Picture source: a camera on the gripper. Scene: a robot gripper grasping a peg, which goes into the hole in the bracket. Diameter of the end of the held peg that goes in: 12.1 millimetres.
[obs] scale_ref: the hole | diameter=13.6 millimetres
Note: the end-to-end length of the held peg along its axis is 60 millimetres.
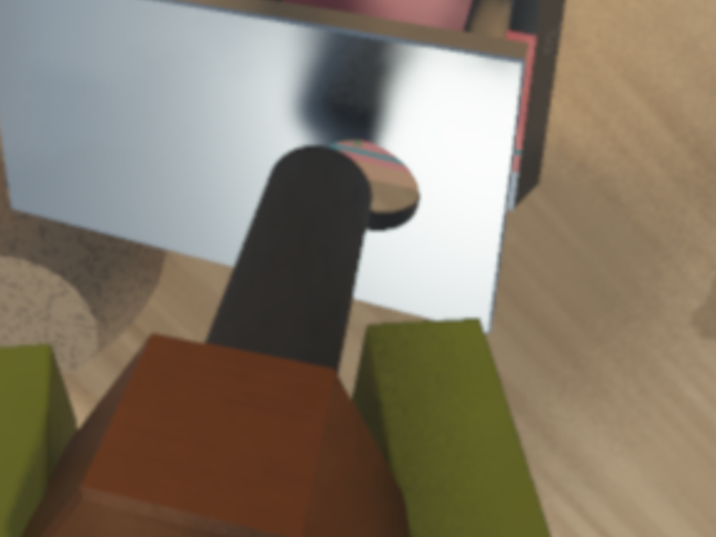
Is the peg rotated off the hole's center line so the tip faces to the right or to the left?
left
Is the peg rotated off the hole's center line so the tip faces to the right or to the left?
left
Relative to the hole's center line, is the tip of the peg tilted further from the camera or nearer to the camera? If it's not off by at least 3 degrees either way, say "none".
further
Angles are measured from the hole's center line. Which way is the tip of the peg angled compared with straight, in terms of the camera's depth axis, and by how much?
Away from the camera, 11°
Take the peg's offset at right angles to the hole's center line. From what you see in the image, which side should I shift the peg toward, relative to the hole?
The right
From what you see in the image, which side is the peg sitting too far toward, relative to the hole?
The left
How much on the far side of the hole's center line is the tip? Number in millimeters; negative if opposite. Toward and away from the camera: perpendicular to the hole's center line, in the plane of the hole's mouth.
-3.0
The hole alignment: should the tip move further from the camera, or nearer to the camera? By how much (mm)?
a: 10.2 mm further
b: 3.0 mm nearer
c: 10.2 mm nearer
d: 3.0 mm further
d
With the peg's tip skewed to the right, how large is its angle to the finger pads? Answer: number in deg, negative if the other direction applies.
+17
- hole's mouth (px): (364, 187)
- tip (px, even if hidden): (320, 186)
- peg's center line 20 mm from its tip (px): (290, 290)
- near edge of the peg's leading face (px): (333, 152)
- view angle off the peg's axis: 32 degrees
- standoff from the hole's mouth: 6.2 mm
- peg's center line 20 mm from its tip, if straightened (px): (268, 311)
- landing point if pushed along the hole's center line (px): (334, 153)
